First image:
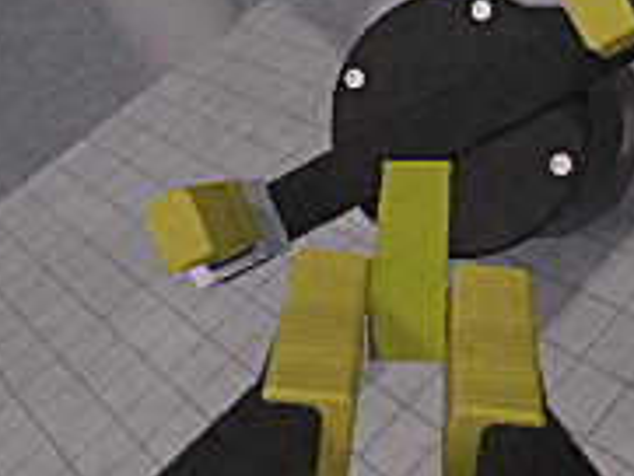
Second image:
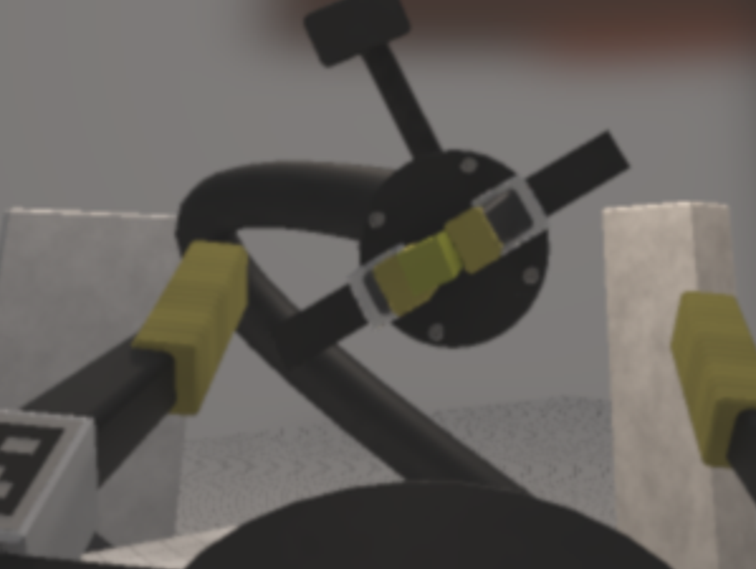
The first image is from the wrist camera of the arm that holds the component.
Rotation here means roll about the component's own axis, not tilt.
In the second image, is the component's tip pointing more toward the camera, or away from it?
toward
